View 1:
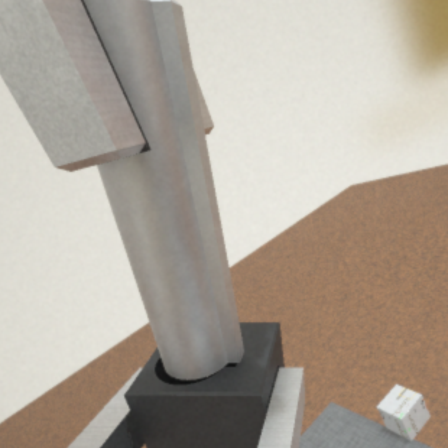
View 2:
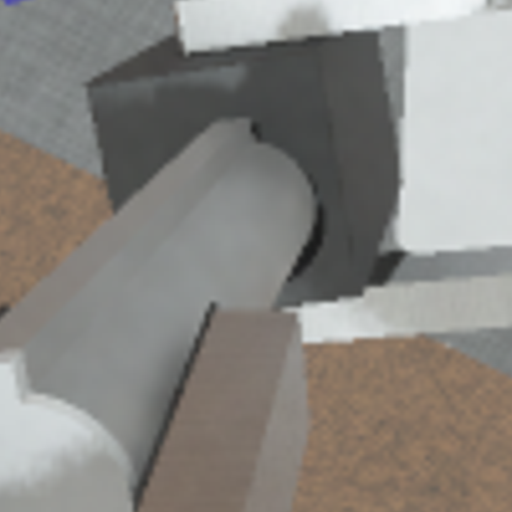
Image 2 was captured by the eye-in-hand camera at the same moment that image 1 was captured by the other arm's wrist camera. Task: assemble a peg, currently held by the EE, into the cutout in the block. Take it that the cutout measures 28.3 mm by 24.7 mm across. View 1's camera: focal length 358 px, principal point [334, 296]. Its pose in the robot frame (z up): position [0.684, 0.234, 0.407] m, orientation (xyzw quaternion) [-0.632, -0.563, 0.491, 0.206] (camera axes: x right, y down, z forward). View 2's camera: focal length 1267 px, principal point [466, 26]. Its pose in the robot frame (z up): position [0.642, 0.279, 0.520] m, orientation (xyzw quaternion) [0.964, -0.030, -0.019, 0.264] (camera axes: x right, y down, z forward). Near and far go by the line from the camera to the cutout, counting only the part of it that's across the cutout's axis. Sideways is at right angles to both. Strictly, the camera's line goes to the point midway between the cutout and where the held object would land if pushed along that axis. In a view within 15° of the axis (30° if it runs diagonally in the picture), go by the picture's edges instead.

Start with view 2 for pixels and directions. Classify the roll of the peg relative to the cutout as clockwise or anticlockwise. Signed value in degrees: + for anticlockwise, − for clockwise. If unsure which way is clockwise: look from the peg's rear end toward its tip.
-1.0

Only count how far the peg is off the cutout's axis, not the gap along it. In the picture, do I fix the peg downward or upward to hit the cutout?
Fix it downward in the picture.

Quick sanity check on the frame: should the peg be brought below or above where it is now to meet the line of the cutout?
Below

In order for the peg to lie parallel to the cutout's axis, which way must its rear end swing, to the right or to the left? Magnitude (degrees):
0.0°

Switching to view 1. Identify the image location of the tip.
[199, 358]

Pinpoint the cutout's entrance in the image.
[192, 359]

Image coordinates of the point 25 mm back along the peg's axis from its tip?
[183, 296]

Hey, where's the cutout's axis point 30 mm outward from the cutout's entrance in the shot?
[172, 284]

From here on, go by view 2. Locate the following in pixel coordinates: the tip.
[248, 205]

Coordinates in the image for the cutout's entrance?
[252, 219]

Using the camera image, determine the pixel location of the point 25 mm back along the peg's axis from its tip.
[211, 254]

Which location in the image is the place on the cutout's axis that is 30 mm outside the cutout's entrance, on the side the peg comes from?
[208, 280]

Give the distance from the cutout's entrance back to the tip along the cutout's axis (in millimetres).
1

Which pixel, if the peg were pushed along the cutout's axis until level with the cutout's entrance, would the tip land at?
[248, 204]

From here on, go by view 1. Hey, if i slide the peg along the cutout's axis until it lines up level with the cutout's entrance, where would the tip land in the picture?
[200, 359]

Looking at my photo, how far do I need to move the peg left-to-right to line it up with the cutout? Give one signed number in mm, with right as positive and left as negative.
-2 mm
